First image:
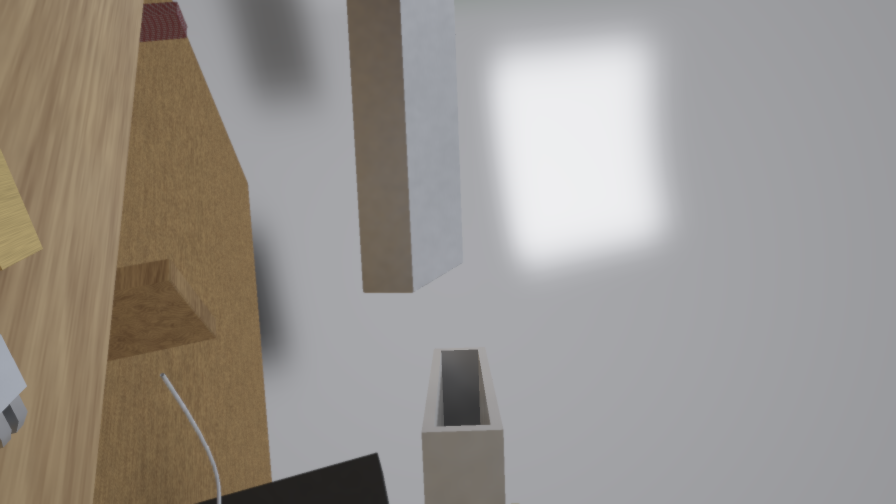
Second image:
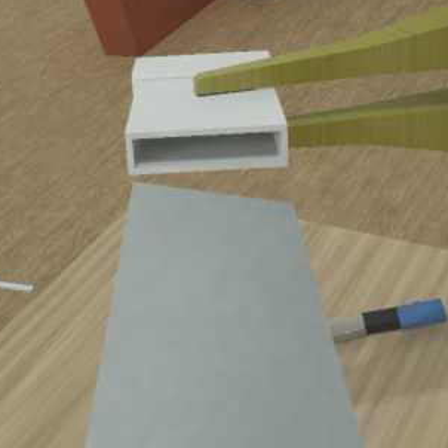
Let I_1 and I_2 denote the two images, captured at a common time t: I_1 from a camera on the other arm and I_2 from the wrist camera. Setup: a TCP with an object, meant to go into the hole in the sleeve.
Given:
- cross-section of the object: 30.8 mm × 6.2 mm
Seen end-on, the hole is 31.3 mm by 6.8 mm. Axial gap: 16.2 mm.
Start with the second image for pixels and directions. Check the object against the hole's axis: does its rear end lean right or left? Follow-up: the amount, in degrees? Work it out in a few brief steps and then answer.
Leading end at (210, 206)
50 mm back along its center line: (221, 391)
If it were straight, that would be at (221, 391)
The difference has a component of 0.0 px left
At about 7.99 px/mm, that's 0.0 / 7.99 = 0.0 mm
Its rear end leans asin(0.0 / 50) = 0° that way
Answer: 0 deg
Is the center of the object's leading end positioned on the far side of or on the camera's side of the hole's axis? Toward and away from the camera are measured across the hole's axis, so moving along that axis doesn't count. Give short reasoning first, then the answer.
The second image: leading end at (210, 206), hole at (207, 149)
The first image: leading end at (423, 275), hole at (460, 379)
Let g be the gap along the axis, d the offset away from the second image's camera, and s the offset to the right in the second image
s ≈ 0.2 mm
In the second image it looks 10.9 mm out along the axis: 0.39 g + 0.92 d = 10.9
In the first image it looks 15.2 mm out along the axis: 0.94 g - 0.34 s = 15.2
Solving: g = 16.2 mm, d = 5.0 mm
Answer: Far side
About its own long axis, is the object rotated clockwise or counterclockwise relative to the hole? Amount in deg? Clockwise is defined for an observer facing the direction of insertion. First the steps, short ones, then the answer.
Across its leading end, its midline runs from (131, 196) to (289, 217)
Matched to the hole, that would run from (131, 211) to (291, 202)
So it's rolled about 12° clockwise
Answer: 12 deg clockwise
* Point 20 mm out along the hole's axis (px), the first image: (455, 248)
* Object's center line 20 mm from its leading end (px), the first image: (417, 137)
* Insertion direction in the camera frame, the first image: [0.04, 0.99, 0.10]
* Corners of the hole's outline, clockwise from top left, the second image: (132, 139), (280, 130), (281, 160), (134, 168)
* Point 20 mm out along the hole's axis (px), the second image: (209, 191)
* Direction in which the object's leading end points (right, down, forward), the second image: [-0.01, -0.30, 0.95]
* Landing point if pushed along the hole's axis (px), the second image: (209, 171)
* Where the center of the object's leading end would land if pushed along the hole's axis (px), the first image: (427, 381)
